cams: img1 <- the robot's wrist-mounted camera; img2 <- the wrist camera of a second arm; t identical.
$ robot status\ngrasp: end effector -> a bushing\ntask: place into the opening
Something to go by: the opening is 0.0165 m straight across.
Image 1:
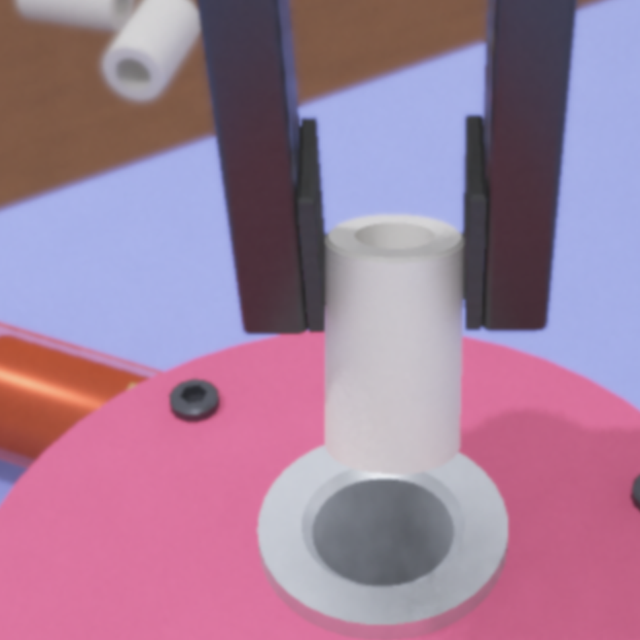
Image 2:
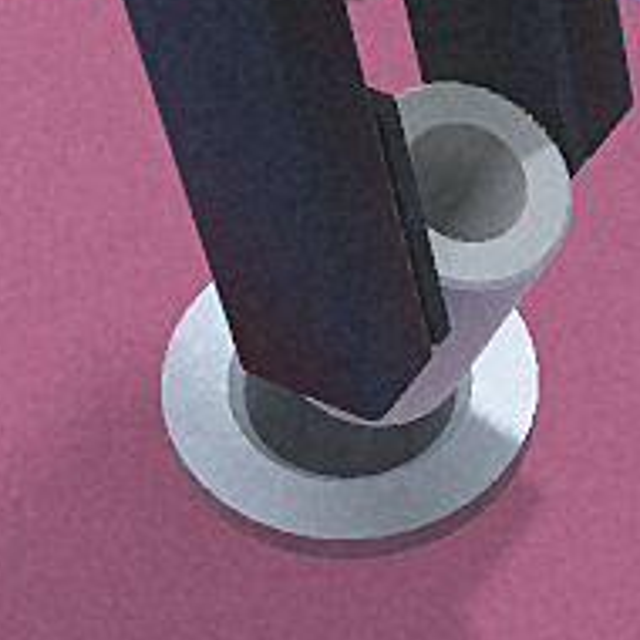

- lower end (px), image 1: [392, 443]
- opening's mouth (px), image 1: [383, 523]
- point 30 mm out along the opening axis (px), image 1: [379, 332]
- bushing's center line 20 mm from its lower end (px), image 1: [394, 278]
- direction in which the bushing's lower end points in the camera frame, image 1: [-0.01, 0.94, 0.33]
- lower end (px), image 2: [369, 329]
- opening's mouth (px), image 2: [349, 379]
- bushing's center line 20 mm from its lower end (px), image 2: [443, 214]
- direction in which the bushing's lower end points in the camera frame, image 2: [-0.29, 0.36, 0.89]
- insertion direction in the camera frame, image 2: [-0.01, 0.56, 0.83]
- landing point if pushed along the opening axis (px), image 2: [373, 407]
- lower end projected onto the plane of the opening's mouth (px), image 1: [393, 504]

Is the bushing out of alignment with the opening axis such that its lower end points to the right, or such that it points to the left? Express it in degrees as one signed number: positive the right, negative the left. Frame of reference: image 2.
-15.6

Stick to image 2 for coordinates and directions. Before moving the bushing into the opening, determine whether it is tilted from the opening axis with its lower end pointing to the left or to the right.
left

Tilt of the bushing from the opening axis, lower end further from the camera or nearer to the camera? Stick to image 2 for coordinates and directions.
further

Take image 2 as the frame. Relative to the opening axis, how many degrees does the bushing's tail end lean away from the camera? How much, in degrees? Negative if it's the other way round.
-13.1

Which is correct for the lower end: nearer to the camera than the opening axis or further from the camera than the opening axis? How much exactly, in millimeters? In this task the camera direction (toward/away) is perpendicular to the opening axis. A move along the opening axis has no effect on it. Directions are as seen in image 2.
nearer, 3 mm

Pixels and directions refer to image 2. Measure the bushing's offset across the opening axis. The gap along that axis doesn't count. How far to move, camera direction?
3 mm away from the camera.
